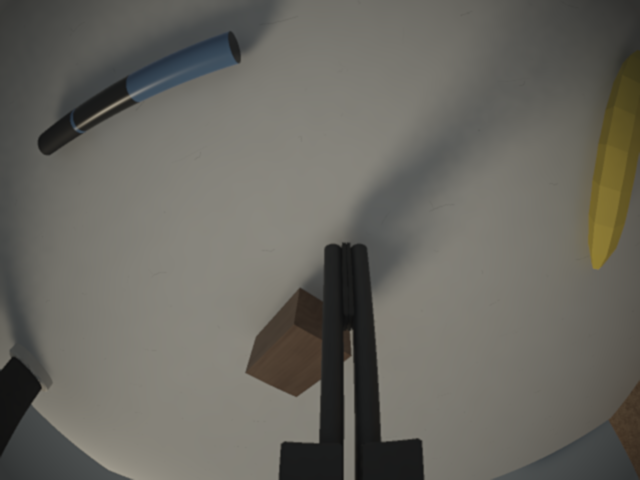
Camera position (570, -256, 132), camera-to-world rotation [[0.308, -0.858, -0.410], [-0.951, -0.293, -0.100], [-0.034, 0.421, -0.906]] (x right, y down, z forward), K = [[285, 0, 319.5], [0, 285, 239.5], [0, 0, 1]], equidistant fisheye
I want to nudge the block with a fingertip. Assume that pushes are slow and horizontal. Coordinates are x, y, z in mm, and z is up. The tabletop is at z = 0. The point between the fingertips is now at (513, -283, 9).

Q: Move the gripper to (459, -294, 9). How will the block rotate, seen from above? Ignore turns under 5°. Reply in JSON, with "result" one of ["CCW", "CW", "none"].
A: {"result": "CW"}

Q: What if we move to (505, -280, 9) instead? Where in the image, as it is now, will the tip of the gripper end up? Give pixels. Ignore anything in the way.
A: (333, 263)

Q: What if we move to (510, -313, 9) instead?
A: (397, 272)
